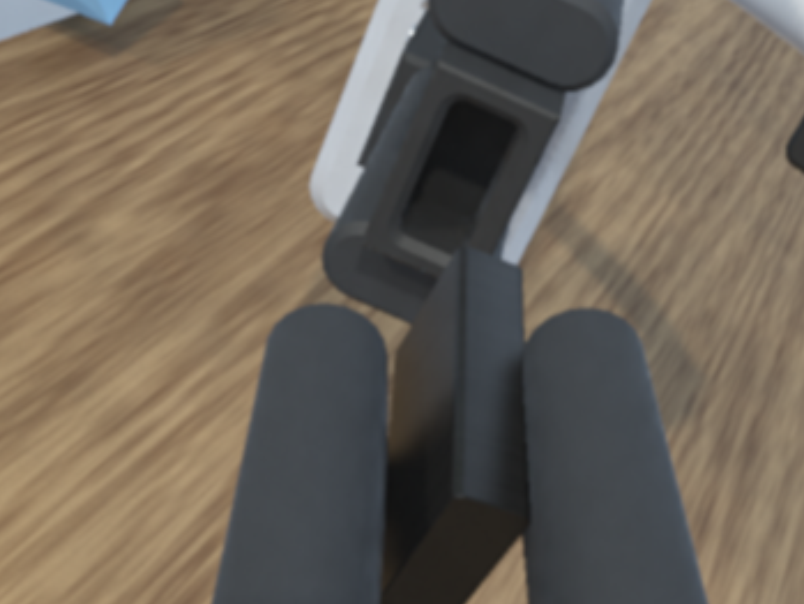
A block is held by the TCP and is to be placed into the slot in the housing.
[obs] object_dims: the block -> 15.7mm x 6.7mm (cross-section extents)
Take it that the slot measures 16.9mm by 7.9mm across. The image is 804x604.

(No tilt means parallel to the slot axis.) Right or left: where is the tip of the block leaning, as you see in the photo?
left
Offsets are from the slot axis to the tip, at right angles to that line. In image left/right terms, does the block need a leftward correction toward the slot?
Yes
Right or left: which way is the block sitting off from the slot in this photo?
right
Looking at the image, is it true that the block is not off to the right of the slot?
No
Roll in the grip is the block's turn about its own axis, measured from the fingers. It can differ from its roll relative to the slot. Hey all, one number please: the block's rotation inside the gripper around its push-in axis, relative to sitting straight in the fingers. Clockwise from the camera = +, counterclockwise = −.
23°
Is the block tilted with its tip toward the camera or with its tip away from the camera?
It's tilted 10° with its tip toward the camera.
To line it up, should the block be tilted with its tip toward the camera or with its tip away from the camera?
Tilt it 10° with its tip away from the camera.
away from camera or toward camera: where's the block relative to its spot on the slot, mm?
away from camera, 4 mm
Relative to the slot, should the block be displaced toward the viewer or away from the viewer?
Toward the viewer
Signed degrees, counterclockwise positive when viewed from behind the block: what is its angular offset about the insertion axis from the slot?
-3
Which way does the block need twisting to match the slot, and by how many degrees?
Counterclockwise, 3°
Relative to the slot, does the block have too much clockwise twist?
Yes.
